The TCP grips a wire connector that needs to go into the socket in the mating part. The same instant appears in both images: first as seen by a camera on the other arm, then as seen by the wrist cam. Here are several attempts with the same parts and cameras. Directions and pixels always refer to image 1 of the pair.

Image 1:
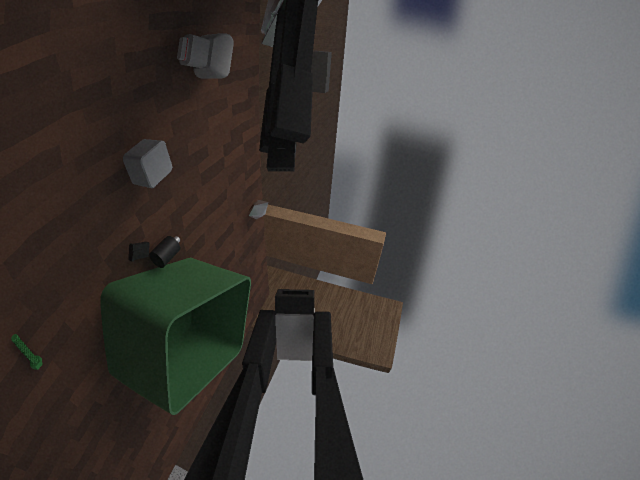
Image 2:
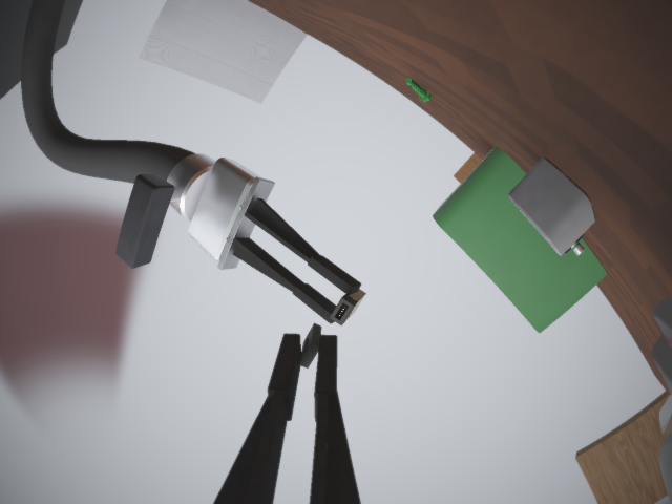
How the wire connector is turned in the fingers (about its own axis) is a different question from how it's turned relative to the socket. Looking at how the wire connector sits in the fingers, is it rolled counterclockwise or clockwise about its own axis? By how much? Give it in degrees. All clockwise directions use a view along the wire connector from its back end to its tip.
25.9° clockwise
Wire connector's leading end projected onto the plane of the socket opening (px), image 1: (280, 292)
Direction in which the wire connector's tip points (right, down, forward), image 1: [-0.02, 0.98, -0.19]

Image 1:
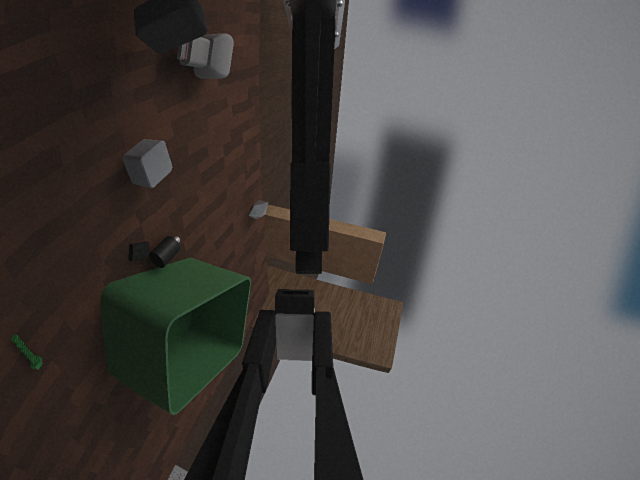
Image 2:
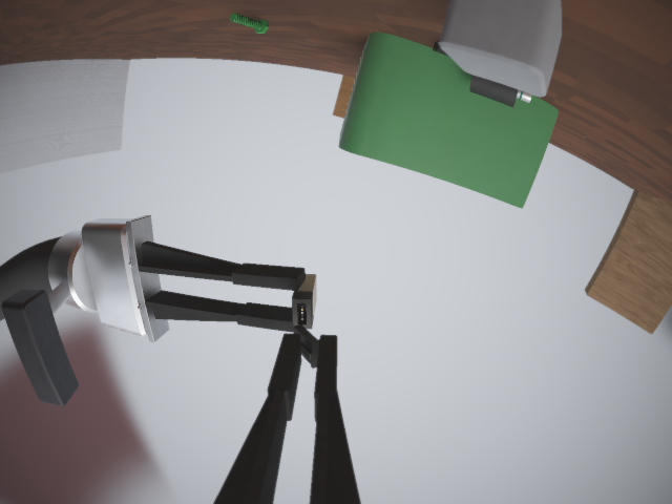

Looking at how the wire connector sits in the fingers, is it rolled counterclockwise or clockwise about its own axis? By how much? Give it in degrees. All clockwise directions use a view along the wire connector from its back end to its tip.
0.5° counterclockwise

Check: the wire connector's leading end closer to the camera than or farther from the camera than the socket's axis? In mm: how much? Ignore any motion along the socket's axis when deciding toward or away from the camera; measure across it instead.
1.7 mm closer
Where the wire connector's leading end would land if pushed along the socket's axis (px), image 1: (308, 293)
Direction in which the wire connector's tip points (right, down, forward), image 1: [0.01, 0.92, -0.39]
